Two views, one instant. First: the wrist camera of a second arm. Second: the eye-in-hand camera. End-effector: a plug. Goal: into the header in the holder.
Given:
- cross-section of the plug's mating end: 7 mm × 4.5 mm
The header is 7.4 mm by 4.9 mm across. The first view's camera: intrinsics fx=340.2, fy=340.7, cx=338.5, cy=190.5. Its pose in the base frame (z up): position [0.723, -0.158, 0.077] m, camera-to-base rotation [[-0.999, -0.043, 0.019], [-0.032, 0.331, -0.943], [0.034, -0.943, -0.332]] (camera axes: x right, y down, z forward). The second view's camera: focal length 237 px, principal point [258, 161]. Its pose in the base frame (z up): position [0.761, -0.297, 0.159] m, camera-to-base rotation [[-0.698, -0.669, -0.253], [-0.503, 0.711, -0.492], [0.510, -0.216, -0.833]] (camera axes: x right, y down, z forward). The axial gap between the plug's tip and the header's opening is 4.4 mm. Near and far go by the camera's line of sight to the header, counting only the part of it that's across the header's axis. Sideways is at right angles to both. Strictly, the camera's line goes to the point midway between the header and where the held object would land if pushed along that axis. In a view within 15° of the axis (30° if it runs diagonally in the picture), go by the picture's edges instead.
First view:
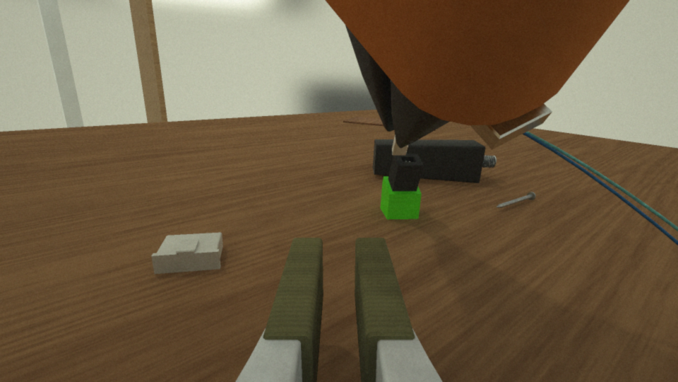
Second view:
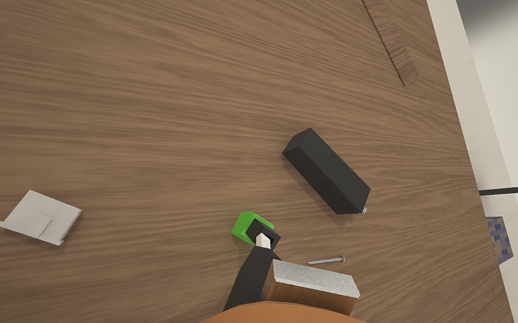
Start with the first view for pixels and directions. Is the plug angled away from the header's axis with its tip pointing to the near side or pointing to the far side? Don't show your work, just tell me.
far side

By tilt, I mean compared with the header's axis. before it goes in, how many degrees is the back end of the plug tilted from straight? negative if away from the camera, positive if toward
+24°

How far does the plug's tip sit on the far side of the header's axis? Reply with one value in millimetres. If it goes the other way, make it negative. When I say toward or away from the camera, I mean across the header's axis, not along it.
-2.0

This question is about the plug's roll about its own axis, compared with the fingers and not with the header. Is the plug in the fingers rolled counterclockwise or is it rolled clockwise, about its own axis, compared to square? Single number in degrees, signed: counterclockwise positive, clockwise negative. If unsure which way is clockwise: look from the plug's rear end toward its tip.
-30

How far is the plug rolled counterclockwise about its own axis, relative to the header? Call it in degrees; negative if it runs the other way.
-7
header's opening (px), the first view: [408, 159]
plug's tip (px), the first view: [398, 151]
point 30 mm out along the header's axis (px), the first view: [421, 107]
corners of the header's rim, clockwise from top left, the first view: [400, 156], [413, 156], [416, 161], [402, 161]
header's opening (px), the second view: [268, 240]
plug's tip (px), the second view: [263, 238]
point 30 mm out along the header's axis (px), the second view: [291, 264]
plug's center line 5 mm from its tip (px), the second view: [263, 244]
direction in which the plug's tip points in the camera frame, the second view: [0.00, -0.32, 0.95]
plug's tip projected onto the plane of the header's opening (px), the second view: [260, 235]
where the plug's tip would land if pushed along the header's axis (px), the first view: [397, 158]

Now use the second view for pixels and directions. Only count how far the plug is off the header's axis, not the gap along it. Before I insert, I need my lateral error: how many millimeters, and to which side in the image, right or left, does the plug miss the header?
1.2 mm, left

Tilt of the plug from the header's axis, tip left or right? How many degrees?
right, 24 degrees

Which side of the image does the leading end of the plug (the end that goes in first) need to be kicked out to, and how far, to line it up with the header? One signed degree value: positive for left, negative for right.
24°
